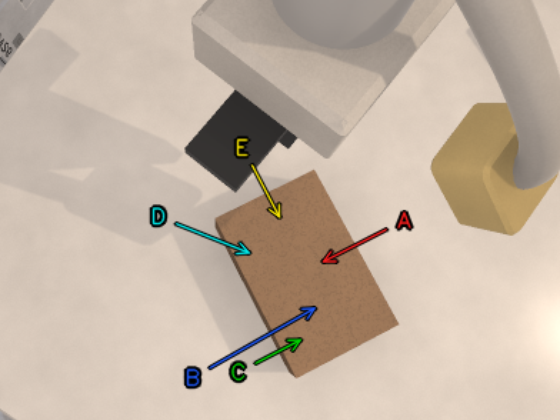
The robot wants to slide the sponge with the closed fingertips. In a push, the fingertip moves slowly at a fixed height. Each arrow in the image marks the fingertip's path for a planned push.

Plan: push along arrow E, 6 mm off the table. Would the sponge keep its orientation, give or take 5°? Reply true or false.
true
